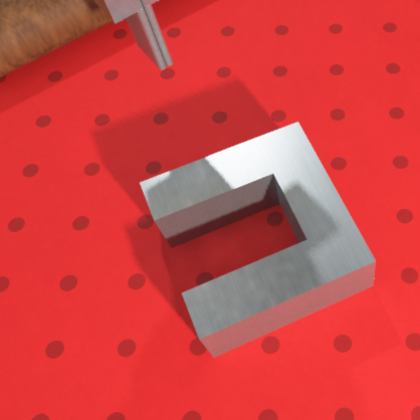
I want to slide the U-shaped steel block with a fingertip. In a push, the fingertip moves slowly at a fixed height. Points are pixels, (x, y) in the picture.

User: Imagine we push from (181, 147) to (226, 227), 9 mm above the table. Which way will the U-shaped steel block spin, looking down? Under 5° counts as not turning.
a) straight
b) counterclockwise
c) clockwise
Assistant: b

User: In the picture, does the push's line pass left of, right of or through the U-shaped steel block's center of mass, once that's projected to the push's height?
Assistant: Left of it
